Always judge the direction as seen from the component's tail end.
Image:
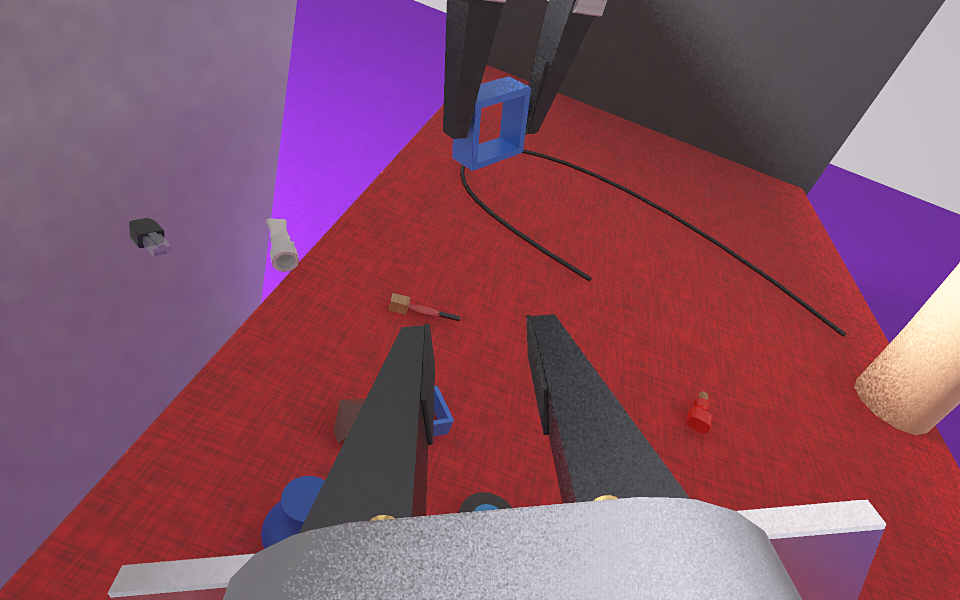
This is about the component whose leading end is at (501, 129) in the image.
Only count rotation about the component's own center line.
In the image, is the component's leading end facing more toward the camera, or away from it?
toward
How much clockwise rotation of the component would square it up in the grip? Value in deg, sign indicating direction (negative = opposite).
-13
